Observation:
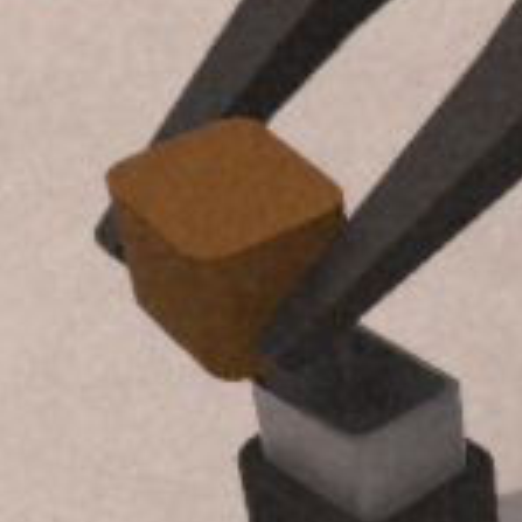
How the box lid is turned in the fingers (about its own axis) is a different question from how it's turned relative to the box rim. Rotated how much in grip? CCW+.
-7.9°
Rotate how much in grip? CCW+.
+7.9°
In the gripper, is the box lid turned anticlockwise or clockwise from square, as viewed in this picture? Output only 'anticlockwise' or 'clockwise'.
clockwise
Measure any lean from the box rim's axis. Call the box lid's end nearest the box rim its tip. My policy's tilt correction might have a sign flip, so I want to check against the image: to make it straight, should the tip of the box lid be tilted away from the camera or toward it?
The tip should be tilted toward the camera.
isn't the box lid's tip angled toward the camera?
no
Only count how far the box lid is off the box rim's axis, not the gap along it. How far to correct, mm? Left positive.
-13.1 mm
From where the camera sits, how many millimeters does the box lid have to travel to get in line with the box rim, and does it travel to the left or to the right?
13.1 mm, to the right
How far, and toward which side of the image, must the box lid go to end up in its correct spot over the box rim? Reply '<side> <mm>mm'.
right 13.1mm
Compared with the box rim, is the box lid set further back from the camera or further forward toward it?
Further back
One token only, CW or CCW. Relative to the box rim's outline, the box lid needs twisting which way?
CCW
